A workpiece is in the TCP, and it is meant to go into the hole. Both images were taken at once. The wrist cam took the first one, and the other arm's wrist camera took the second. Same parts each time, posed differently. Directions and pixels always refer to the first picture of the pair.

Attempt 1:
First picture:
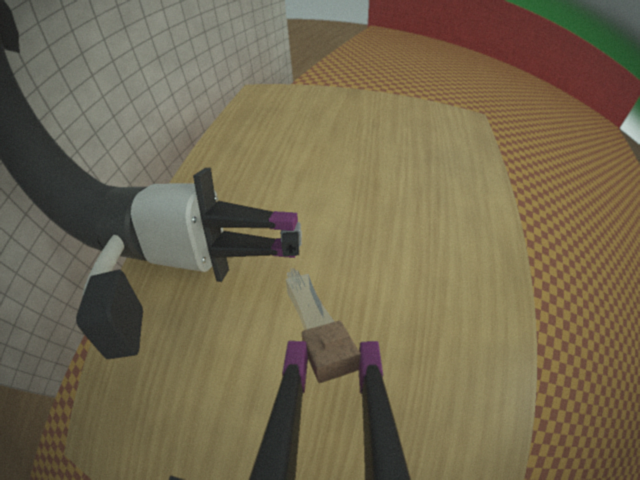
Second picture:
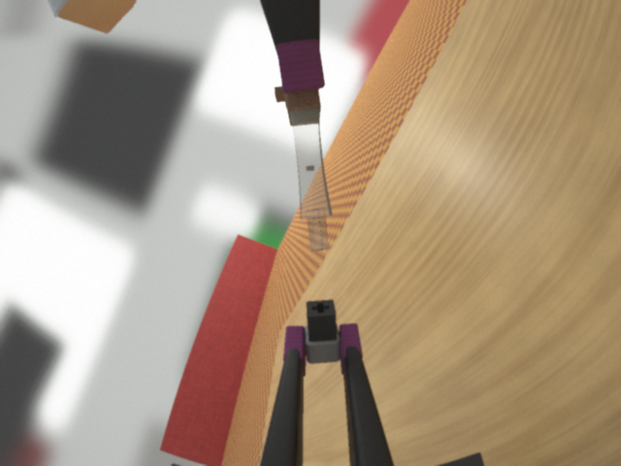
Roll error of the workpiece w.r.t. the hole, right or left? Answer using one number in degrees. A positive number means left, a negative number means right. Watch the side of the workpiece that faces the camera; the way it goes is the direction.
0
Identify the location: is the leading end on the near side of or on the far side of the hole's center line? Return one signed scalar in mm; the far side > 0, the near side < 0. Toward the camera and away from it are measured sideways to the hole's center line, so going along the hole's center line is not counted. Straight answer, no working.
0.6
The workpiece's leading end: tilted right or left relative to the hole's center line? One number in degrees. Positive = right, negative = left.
-16
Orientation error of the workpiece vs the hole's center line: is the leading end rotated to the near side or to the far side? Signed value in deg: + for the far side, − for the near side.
5
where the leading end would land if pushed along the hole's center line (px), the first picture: [293, 249]
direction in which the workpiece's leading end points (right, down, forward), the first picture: [-0.33, -0.45, 0.83]
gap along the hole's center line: 23.5 mm

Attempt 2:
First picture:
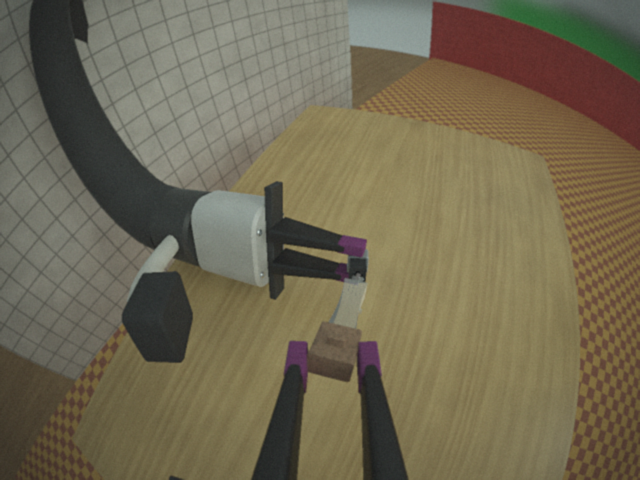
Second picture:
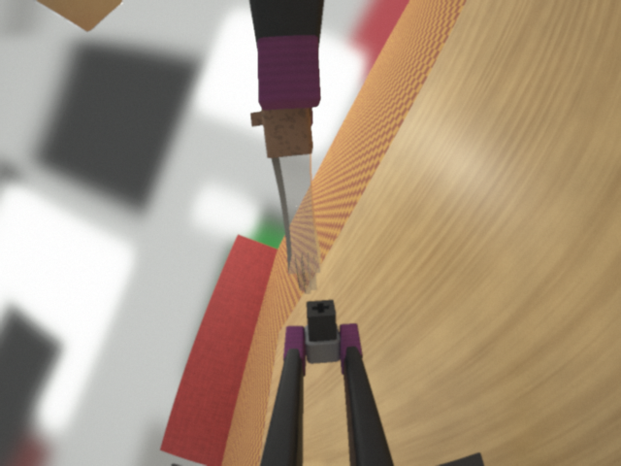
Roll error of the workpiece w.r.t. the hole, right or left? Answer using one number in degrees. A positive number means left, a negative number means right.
-4
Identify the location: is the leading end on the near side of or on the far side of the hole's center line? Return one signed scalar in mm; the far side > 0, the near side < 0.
-4.2
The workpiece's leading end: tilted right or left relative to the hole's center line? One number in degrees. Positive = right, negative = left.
8
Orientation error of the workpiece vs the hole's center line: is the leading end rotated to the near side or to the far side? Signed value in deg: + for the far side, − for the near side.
3
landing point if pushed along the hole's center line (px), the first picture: [358, 270]
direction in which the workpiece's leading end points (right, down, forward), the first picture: [0.27, -0.39, 0.88]
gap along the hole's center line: 8.9 mm

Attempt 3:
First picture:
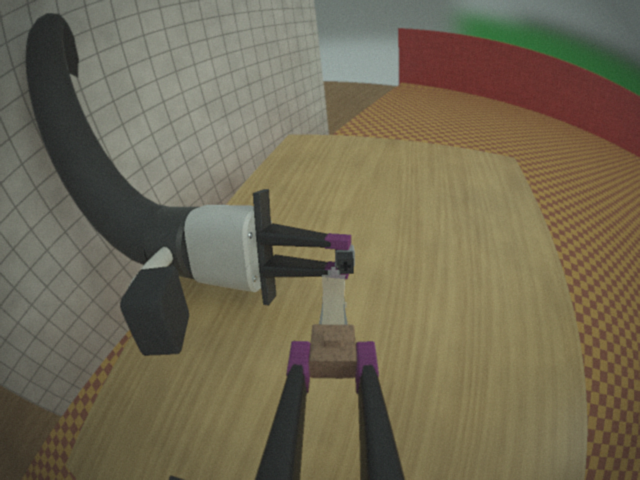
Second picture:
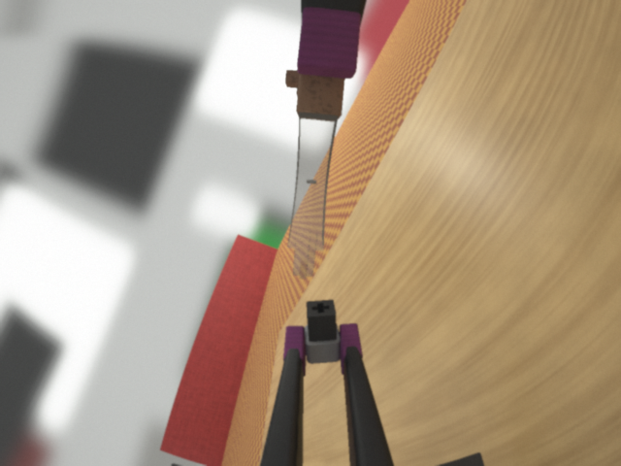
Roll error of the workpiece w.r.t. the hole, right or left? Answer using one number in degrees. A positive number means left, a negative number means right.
-2
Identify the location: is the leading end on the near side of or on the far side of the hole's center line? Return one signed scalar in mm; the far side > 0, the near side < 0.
-5.7
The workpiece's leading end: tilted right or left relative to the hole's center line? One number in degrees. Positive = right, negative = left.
0
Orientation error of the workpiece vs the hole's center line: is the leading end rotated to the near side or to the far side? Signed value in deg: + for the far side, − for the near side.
-9
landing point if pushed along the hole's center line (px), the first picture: [333, 259]
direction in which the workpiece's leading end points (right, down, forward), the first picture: [0.04, -0.46, 0.89]
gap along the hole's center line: 18.7 mm

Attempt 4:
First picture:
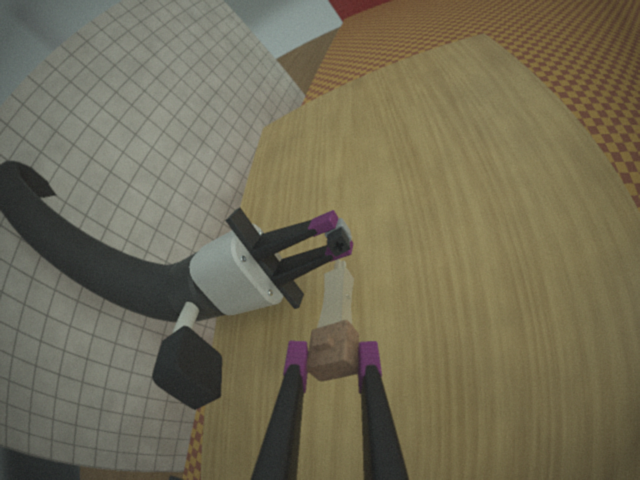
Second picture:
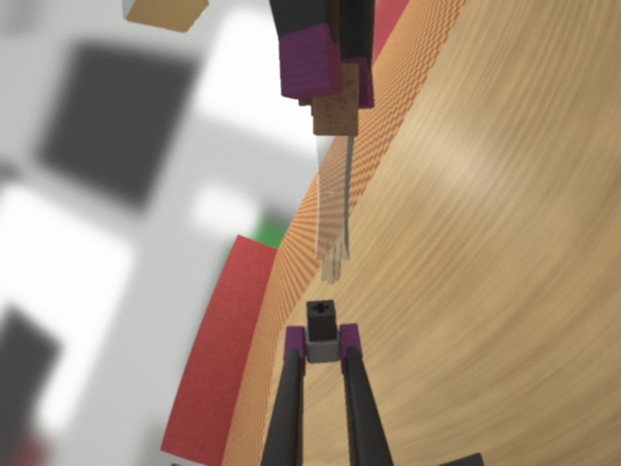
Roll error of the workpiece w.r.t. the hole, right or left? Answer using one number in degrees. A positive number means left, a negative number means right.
-2
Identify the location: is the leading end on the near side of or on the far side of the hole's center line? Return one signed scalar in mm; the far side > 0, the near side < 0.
4.1
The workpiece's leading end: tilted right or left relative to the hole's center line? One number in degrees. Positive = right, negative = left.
4
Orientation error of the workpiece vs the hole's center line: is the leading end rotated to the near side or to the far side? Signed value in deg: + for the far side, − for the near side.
-5
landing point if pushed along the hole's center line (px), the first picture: [339, 252]
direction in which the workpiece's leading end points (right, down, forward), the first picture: [0.10, -0.54, 0.84]
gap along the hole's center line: 12.9 mm

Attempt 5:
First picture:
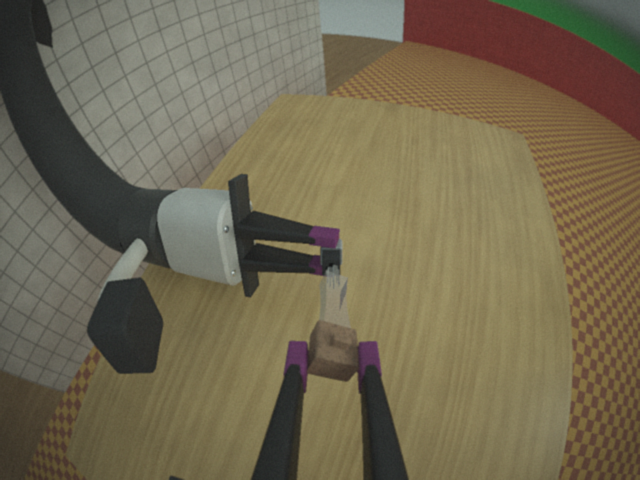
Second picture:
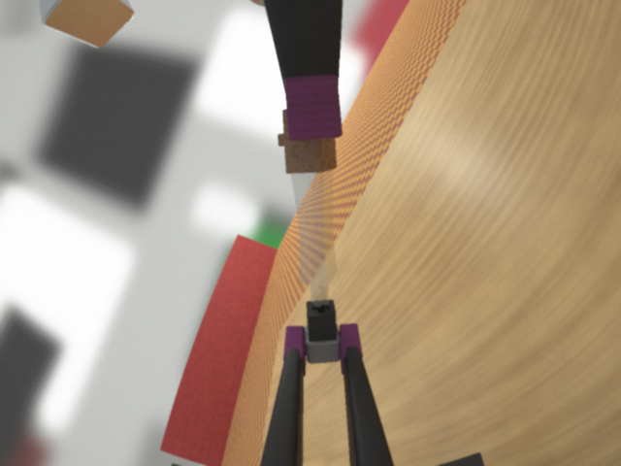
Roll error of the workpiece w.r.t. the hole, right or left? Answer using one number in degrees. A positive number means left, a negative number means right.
-21
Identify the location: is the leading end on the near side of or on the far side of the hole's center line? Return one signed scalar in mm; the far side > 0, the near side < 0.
0.0
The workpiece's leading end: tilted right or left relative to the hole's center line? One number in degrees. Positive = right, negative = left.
0
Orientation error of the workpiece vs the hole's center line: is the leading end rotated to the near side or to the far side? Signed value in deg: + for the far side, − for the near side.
0
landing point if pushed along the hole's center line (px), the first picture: [333, 268]
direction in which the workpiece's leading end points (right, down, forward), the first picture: [0.04, -0.48, 0.88]
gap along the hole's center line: 1.6 mm
